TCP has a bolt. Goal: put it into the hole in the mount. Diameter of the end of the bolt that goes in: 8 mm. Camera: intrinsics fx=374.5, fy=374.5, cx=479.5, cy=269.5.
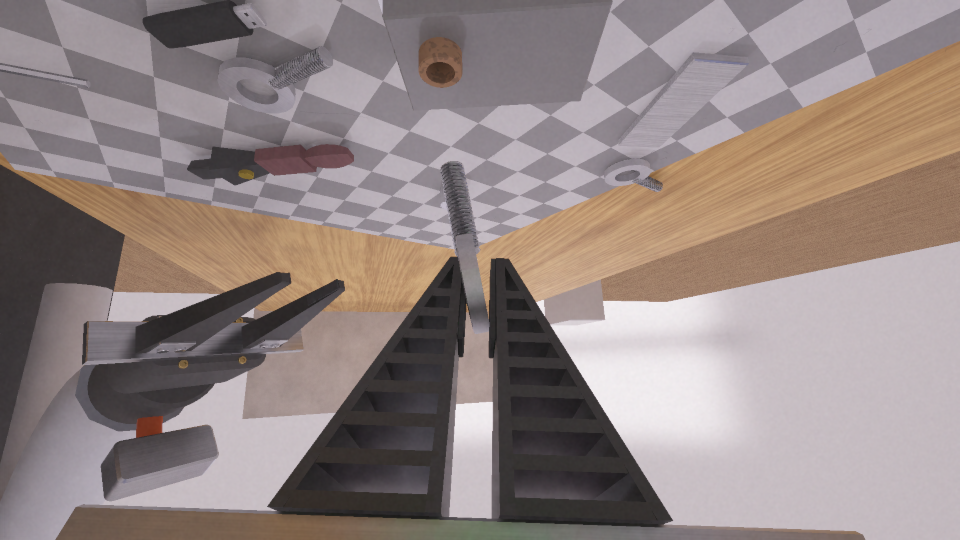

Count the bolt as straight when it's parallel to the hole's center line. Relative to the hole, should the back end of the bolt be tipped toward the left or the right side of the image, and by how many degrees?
Toward the left side, 8.3 degrees
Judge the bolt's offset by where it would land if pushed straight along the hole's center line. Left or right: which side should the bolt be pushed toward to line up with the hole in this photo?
left
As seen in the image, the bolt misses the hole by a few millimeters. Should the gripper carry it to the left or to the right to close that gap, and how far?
To the left, 3.1 mm
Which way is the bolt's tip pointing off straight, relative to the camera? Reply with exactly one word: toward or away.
away
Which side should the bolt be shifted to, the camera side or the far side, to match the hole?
The camera side, 11.2 mm.
